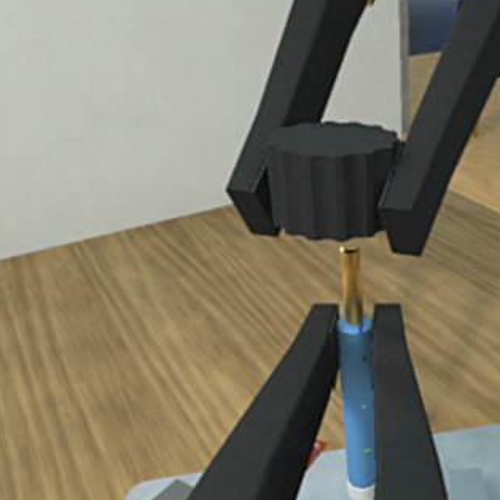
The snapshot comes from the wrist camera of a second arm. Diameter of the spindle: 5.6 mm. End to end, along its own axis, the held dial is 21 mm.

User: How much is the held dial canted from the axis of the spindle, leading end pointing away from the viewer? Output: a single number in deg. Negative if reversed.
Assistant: -1.3

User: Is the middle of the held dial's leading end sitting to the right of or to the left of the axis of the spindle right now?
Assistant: Left

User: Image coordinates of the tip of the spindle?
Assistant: (350, 246)

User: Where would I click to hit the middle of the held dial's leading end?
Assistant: (336, 216)

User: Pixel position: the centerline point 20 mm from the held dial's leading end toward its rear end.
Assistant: (333, 142)

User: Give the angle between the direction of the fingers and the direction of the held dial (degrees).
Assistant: 58.9 deg

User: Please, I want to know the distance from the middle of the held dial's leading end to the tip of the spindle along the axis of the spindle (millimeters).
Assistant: 9.5 mm

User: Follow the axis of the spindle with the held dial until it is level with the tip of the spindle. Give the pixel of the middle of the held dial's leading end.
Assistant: (339, 248)
